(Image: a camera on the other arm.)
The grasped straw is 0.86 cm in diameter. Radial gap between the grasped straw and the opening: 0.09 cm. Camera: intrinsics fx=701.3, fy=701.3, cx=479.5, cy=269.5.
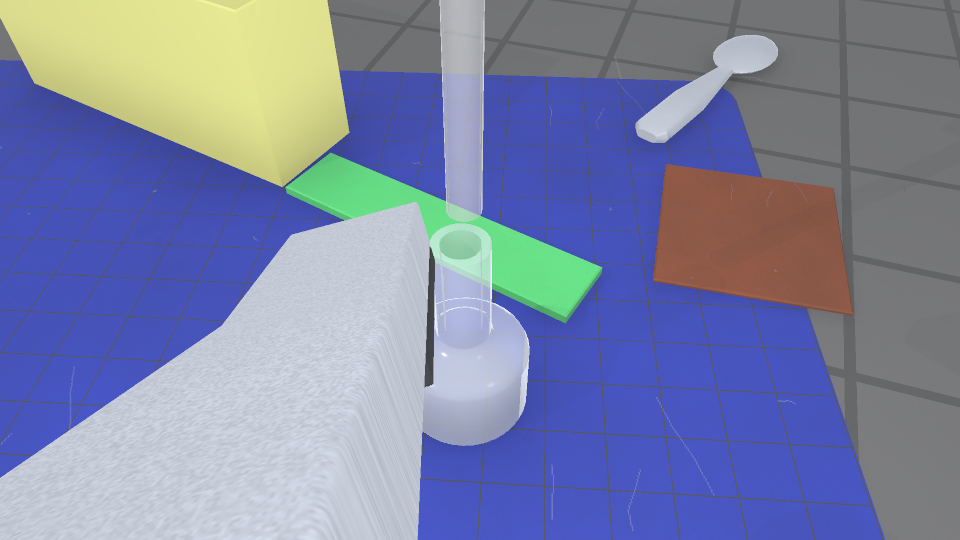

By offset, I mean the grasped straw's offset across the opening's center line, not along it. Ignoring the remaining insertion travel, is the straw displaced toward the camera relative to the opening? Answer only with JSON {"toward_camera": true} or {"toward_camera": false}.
{"toward_camera": false}
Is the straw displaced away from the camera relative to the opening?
Yes
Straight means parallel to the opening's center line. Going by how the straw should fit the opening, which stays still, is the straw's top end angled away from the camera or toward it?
The top end is angled 2 degrees away from the camera.
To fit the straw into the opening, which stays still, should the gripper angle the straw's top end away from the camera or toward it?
Angle the top end 2 degrees toward the camera.
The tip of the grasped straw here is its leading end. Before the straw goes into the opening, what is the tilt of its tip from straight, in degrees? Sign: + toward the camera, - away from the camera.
+2°
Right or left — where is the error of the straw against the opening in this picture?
Right
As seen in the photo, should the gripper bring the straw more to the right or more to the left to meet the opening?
It should bring it more to the left.
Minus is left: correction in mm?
-1 mm
